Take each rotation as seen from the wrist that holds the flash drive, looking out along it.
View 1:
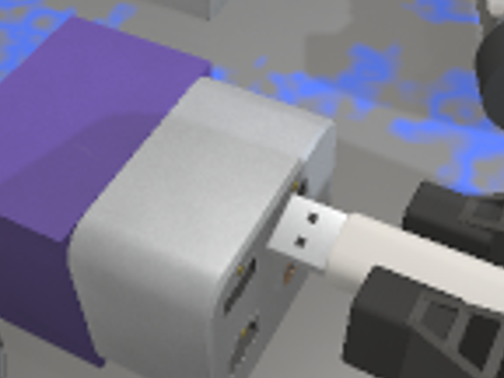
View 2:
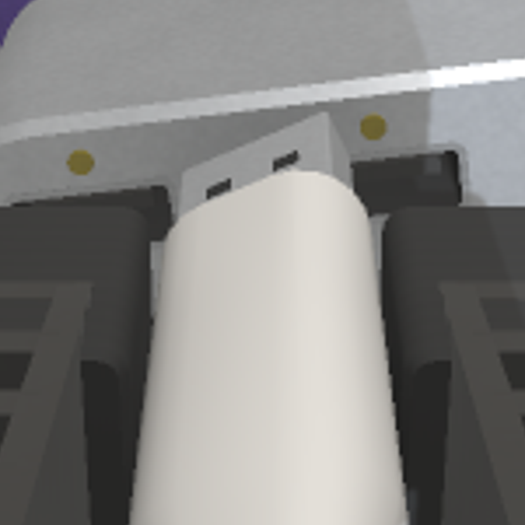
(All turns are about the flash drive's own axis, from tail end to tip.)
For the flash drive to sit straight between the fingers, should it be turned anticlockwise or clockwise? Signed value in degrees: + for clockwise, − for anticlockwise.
25
